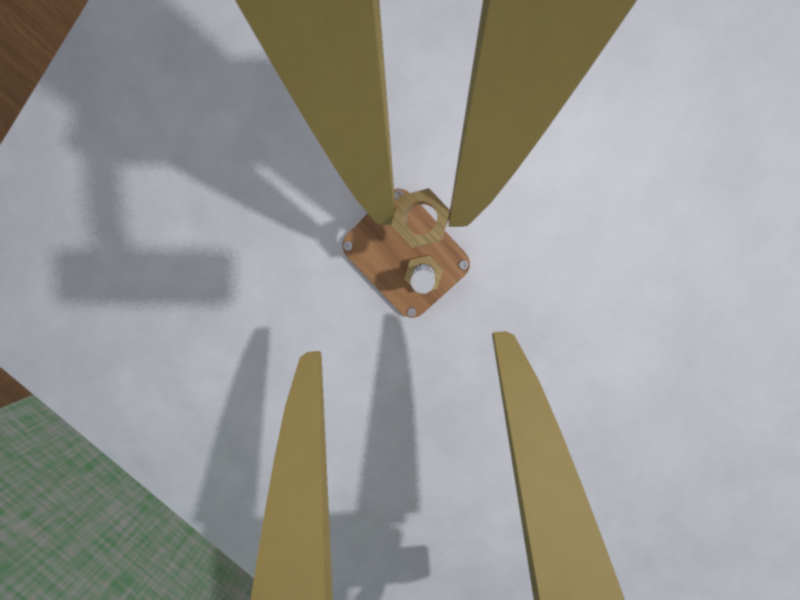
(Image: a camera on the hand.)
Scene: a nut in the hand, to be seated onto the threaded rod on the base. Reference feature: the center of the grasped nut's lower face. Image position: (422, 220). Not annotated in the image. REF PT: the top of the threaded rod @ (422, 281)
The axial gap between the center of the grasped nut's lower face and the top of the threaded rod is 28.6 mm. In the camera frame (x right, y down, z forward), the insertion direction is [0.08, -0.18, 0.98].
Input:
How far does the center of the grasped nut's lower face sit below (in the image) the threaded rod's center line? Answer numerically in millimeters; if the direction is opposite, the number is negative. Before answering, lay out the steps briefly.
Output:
Leading end at (422, 220), threaded rod at (422, 281)
Gap along the axis ≈ 28.6 mm
Pushed straight on, it lands at (423, 222)
Its miss has a component of 59.7 px up in the image
Scale that way ≈ 2.12 px/mm
Offset = 59.7 / 2.12 = 28.2 mm
So: -28.2
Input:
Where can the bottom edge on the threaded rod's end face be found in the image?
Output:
(422, 293)
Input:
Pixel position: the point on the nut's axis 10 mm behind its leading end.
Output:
(420, 217)
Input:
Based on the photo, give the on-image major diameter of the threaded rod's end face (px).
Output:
24
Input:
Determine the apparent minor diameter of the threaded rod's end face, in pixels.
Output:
24
